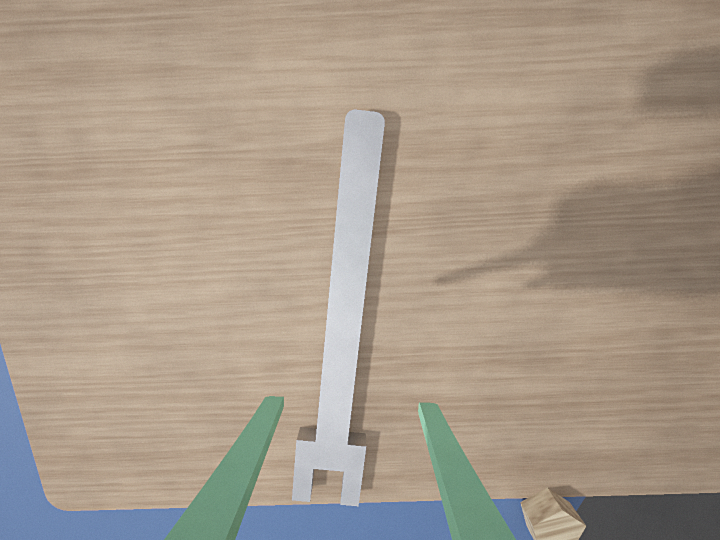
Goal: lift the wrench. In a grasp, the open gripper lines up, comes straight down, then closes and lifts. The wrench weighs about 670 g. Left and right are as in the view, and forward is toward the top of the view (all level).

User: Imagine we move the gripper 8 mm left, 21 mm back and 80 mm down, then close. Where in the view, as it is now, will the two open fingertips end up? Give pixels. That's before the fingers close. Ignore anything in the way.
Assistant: (302, 352) and (381, 355)

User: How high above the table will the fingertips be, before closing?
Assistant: 17 mm

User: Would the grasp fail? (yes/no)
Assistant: yes
